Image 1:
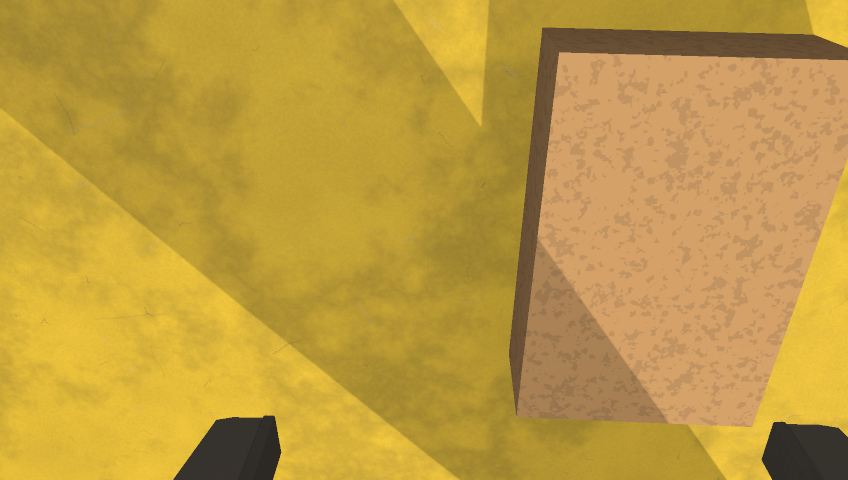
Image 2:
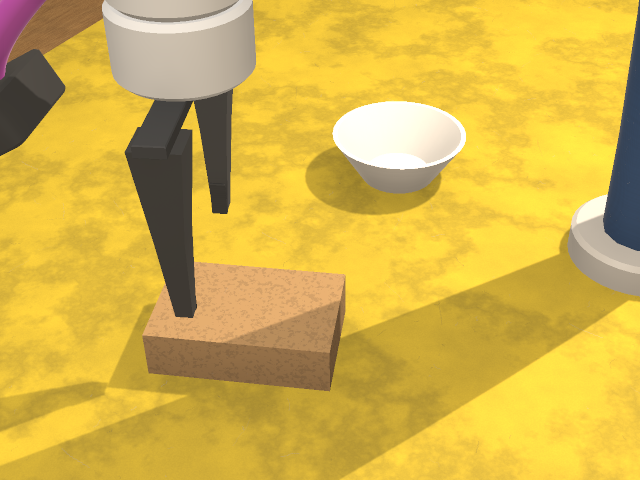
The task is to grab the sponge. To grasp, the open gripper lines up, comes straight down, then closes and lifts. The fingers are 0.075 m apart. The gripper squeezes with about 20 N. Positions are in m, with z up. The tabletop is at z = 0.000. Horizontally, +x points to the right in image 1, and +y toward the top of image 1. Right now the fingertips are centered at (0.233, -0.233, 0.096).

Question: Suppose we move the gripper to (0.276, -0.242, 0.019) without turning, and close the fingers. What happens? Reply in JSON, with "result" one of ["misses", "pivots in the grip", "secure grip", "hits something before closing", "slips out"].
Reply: {"result": "secure grip"}
